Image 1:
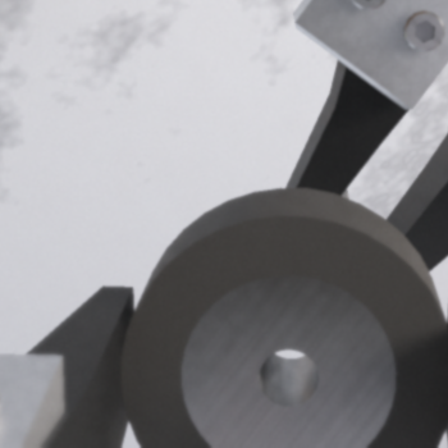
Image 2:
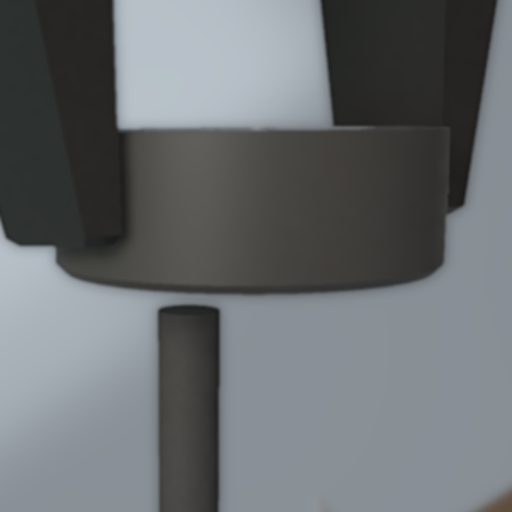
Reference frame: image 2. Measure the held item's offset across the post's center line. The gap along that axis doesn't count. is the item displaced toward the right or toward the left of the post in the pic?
toward the right
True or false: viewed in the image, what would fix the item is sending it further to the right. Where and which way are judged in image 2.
False
